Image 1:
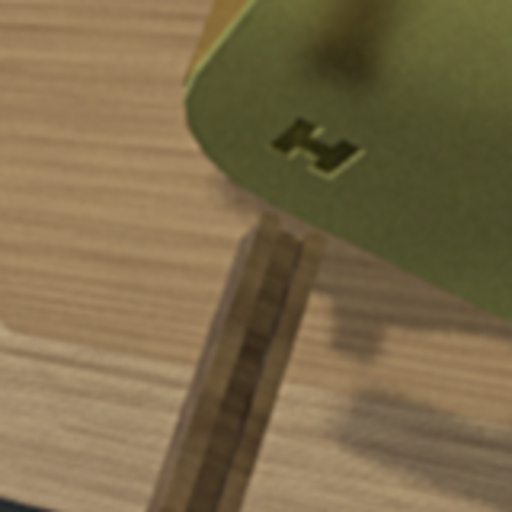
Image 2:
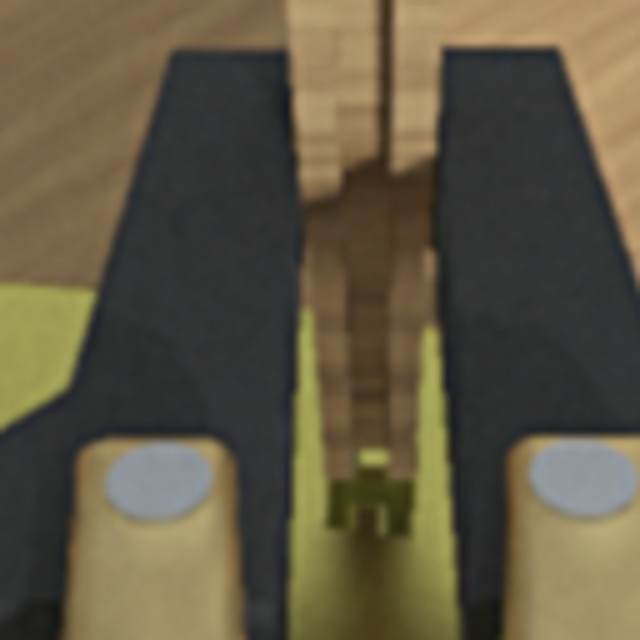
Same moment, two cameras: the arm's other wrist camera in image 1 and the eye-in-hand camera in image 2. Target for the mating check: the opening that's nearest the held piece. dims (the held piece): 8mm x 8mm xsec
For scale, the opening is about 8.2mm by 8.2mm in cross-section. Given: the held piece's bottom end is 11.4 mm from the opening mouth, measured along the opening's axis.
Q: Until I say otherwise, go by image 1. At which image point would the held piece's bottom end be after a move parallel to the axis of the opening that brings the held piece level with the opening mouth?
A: (312, 152)
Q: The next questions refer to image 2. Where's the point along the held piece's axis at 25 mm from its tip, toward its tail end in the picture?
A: (368, 332)
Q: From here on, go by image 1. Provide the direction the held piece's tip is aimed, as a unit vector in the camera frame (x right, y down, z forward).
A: [0.33, -0.90, 0.29]
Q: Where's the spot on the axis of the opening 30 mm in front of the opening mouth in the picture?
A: (236, 380)
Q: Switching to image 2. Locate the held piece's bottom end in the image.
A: (369, 433)
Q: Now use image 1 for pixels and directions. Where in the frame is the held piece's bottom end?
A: (284, 236)
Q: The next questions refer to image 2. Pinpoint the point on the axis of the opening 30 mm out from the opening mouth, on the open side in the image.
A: (368, 365)
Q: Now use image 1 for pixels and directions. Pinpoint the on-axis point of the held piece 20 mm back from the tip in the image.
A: (231, 392)
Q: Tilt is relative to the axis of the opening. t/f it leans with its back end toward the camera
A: true
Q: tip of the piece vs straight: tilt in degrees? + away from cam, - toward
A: +2°
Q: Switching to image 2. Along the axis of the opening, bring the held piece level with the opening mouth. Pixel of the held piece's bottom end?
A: (370, 475)
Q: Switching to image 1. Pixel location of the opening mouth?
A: (314, 149)
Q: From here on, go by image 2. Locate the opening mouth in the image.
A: (371, 484)
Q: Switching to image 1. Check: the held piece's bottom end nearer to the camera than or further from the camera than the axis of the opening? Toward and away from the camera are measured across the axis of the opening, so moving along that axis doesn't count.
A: further
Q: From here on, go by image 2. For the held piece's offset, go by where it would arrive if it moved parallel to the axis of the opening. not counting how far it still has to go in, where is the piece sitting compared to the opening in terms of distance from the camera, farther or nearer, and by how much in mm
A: farther, 0.8 mm
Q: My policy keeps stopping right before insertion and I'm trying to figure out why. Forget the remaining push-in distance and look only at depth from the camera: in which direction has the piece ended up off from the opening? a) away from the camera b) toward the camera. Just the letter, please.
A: a
